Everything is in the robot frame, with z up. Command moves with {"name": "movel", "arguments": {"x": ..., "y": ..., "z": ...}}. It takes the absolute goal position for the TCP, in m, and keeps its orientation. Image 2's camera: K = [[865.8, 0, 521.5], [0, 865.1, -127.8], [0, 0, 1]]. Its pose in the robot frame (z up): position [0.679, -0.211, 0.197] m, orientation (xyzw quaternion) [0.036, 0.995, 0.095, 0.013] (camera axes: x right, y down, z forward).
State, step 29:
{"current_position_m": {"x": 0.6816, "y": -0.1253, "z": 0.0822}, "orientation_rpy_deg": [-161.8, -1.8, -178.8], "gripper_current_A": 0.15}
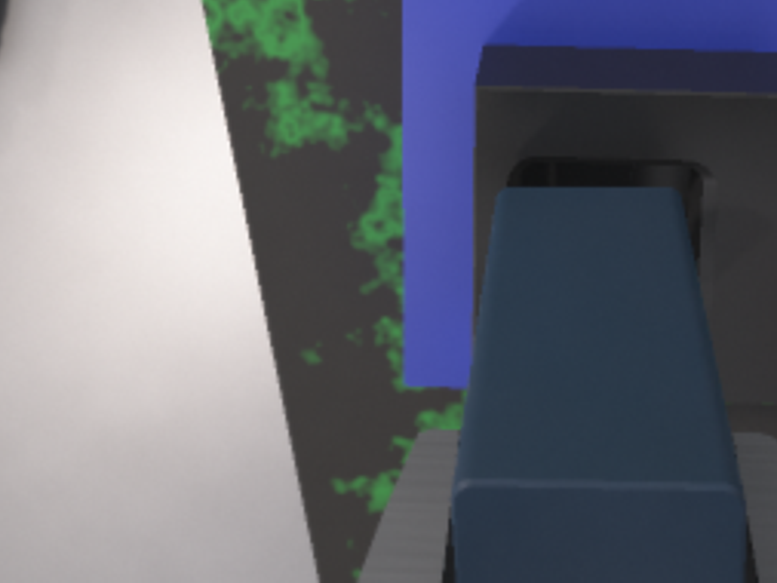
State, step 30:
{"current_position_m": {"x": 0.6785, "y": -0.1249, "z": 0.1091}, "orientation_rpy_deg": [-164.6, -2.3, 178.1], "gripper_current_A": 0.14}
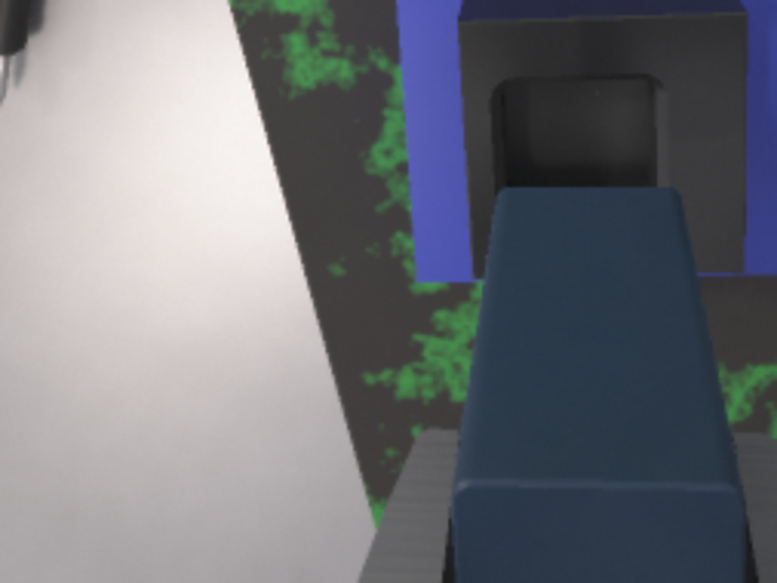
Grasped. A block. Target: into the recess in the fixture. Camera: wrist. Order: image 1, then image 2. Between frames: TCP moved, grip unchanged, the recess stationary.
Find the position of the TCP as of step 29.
{"x": 0.6816, "y": -0.1253, "z": 0.0822}

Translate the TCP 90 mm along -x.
{"name": "movel", "arguments": {"x": 0.5885, "y": -0.1249, "z": 0.1091}}

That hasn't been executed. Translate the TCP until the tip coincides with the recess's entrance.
{"name": "movel", "arguments": {"x": 0.6784, "y": -0.1251, "z": 0.0762}}
